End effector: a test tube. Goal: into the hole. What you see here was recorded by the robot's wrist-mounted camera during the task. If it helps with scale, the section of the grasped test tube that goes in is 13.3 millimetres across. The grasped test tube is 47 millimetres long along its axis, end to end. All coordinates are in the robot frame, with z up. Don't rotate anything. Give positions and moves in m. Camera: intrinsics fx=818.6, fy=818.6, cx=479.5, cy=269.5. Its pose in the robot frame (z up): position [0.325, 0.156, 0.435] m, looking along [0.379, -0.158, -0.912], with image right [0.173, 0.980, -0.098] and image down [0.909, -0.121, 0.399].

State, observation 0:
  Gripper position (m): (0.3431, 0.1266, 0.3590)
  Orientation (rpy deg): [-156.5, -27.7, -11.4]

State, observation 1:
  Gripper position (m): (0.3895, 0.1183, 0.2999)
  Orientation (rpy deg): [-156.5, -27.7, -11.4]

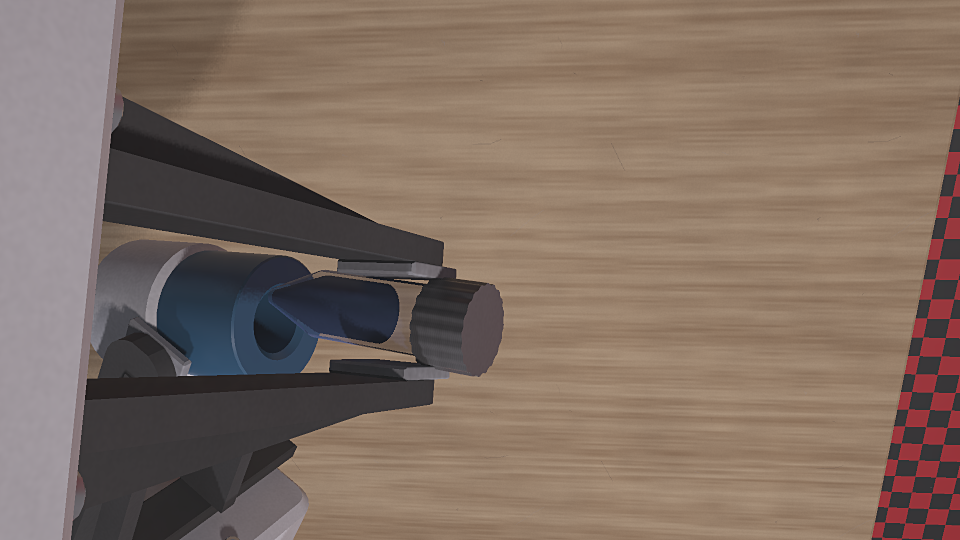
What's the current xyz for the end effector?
(0.3895, 0.1183, 0.2999)
